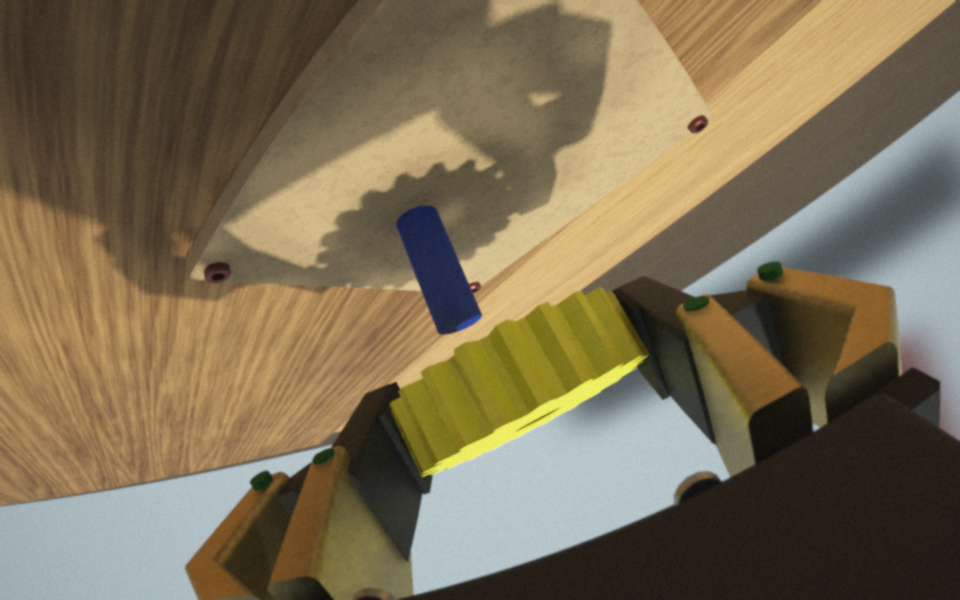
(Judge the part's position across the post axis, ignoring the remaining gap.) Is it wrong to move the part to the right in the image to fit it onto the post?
Yes
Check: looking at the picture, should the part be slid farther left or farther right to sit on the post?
Farther left
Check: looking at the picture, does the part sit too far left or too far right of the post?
Too far right
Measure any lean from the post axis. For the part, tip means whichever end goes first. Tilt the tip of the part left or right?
Right
